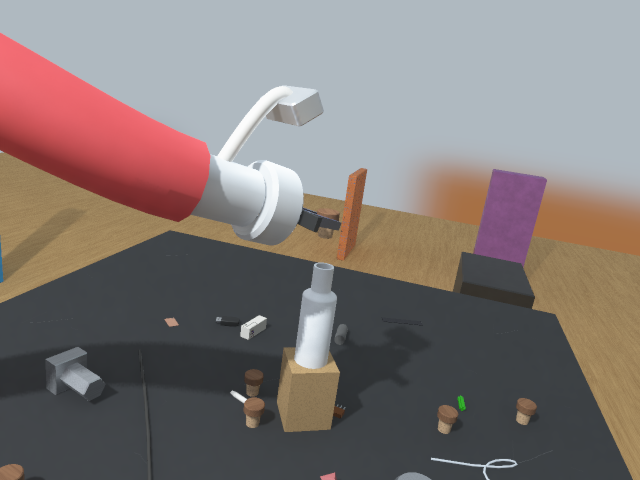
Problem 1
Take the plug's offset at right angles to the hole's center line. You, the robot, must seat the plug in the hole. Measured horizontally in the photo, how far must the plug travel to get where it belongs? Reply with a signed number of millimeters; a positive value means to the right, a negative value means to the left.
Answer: +3.7 mm
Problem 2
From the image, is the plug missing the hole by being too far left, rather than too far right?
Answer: Yes
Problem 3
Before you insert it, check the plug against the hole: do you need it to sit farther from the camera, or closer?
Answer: Farther
